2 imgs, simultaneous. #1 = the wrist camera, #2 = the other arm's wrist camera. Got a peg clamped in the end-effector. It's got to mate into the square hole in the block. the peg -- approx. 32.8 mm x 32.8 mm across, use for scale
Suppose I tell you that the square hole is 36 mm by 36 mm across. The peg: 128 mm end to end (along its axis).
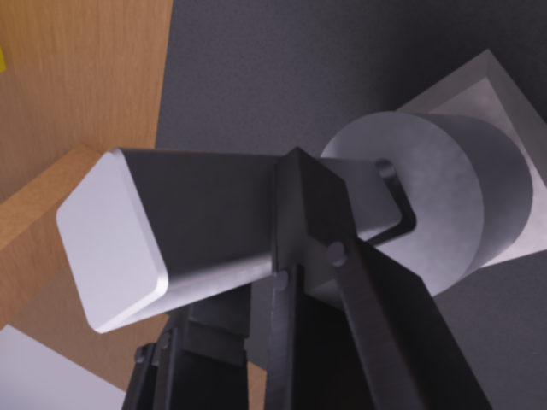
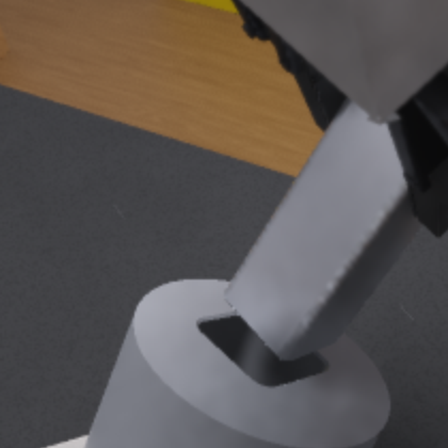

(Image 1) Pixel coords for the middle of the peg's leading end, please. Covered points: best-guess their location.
[358, 204]
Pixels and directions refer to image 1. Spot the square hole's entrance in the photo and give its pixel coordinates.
[372, 206]
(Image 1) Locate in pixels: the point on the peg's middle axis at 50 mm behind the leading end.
[299, 213]
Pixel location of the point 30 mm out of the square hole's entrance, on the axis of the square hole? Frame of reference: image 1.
[334, 215]
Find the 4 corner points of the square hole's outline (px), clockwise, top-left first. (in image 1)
[332, 187], [386, 155], [419, 227], [359, 251]
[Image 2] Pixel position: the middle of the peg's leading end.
[280, 319]
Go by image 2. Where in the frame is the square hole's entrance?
[264, 344]
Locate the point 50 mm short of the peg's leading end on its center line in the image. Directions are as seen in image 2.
[358, 205]
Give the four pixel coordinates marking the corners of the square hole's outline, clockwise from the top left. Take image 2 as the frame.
[191, 321], [264, 307], [333, 366], [264, 388]
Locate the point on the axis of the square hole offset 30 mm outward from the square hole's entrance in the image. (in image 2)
[298, 270]
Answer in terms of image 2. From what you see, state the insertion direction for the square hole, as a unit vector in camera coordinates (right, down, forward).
[-0.40, 0.84, 0.36]
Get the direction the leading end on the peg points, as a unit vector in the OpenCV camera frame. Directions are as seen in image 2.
[-0.52, 0.73, 0.44]
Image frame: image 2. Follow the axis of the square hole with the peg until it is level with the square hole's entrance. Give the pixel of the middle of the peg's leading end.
[268, 343]
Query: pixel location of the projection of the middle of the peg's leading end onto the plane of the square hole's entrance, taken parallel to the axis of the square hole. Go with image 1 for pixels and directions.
[370, 201]
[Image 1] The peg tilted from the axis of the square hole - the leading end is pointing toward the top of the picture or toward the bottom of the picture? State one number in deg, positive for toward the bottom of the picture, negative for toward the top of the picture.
2
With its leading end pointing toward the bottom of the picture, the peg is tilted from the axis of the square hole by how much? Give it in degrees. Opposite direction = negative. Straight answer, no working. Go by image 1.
2
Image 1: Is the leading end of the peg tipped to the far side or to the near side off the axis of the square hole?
far side
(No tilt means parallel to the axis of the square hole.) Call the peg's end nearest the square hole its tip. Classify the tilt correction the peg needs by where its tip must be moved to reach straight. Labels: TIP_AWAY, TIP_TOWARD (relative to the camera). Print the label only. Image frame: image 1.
TIP_TOWARD
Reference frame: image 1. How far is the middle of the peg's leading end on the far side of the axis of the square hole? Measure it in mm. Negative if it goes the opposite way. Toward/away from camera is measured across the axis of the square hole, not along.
0.4
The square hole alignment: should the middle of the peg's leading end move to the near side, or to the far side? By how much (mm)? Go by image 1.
near side, 0.4 mm
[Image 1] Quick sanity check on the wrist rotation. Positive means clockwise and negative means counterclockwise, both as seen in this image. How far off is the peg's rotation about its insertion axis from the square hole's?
-4°
